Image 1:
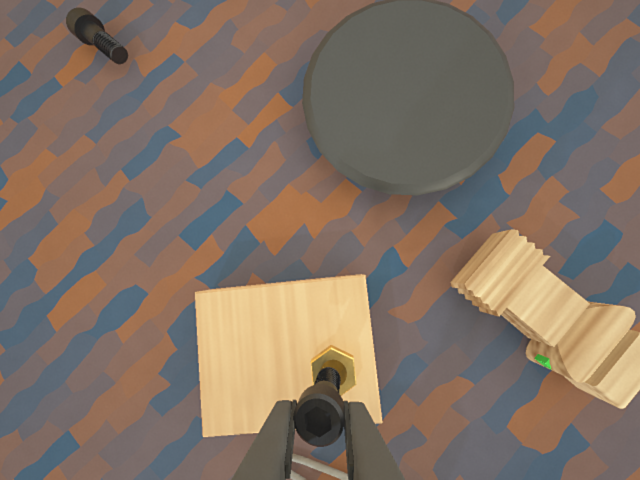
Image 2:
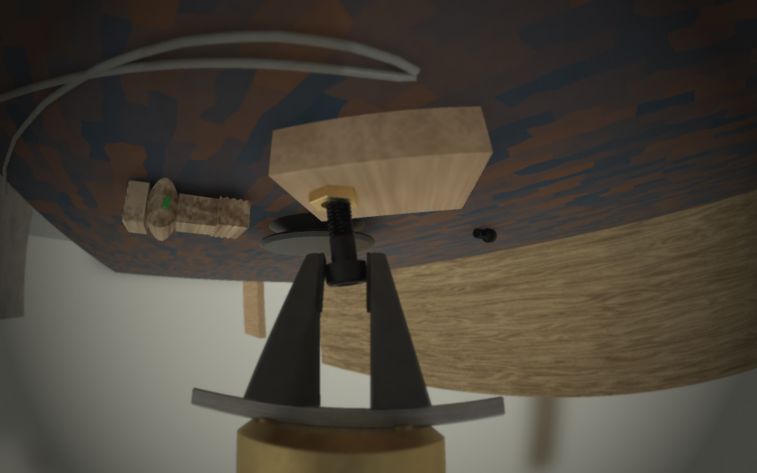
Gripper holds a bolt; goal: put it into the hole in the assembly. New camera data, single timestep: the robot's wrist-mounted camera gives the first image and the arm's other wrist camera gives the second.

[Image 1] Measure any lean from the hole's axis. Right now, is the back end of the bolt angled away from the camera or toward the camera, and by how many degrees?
Away from the camera, 2 degrees

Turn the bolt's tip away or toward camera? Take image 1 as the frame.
away

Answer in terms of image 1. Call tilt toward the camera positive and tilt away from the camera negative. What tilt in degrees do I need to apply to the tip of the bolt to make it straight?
-2°

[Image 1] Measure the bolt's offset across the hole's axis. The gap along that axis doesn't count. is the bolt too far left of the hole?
yes

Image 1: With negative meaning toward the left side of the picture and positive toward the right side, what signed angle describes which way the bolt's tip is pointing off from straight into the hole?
+4°

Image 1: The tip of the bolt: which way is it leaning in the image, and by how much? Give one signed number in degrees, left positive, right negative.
-4°

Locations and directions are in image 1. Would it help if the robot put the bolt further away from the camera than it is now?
No

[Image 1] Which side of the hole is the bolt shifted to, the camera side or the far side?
The far side, 2.0 mm.

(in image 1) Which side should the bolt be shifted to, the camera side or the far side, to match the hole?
The camera side, 2.0 mm.
